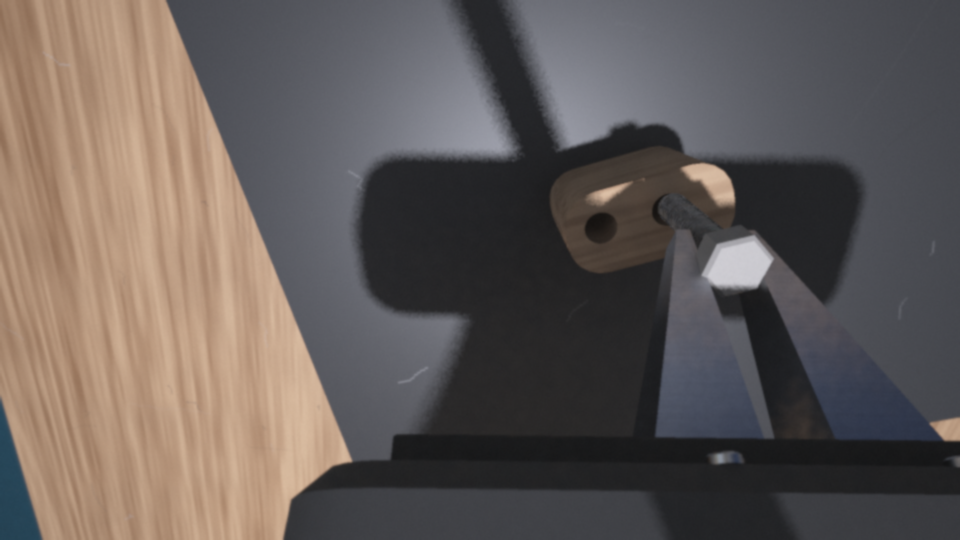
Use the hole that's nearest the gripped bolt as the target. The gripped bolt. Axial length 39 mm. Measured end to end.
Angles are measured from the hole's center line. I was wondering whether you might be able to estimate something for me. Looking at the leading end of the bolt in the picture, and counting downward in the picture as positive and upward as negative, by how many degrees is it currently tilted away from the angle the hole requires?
-5°
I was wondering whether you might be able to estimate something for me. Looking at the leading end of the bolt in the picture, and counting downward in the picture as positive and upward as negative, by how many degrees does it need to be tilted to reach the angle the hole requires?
+5°
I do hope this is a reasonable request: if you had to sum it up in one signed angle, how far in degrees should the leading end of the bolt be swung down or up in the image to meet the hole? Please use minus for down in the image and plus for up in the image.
-5°
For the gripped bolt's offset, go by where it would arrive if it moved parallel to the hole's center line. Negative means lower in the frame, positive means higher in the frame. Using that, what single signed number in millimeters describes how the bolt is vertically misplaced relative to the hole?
+1.4 mm
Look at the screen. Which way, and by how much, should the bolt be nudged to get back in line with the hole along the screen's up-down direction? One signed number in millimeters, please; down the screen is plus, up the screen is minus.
+1.4 mm
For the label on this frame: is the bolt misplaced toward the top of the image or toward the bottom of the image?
Top
